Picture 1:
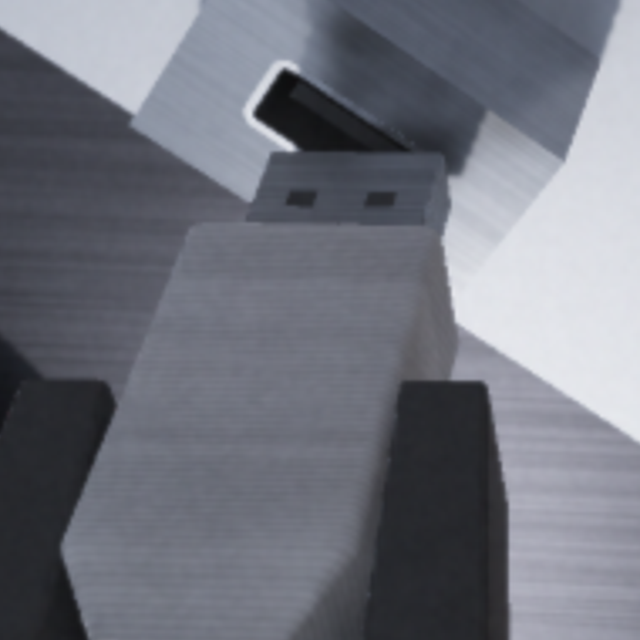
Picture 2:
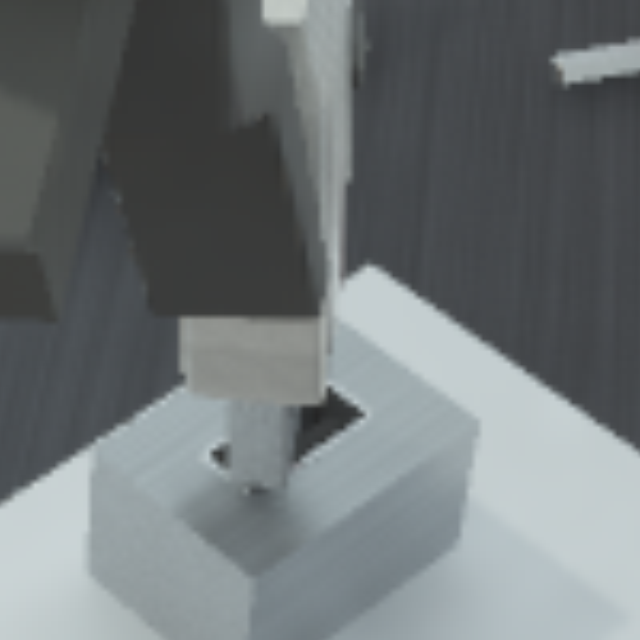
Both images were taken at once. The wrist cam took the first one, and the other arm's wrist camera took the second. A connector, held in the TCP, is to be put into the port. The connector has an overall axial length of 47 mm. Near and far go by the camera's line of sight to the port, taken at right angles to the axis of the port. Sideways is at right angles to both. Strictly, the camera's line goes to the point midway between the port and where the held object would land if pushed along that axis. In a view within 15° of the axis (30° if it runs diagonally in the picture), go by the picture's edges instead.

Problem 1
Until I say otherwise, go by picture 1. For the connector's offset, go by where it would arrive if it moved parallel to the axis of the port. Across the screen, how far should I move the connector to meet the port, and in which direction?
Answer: 2.0 mm to the left
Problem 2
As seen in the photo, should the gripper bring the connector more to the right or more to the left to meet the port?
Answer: It should bring it more to the left.
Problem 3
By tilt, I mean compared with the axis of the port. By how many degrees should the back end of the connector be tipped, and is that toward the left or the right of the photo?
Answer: 5°, toward the left.
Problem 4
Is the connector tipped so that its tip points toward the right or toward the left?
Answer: Its tip points toward the left.
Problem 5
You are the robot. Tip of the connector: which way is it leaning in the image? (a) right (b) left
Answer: b
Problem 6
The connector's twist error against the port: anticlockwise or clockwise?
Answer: The twist error is anticlockwise.
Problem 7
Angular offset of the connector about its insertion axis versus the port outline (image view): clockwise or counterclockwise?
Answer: counterclockwise
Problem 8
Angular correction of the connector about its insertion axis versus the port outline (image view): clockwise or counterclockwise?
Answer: clockwise
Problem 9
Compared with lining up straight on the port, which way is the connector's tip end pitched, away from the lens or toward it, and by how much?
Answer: Toward the lens, 2°
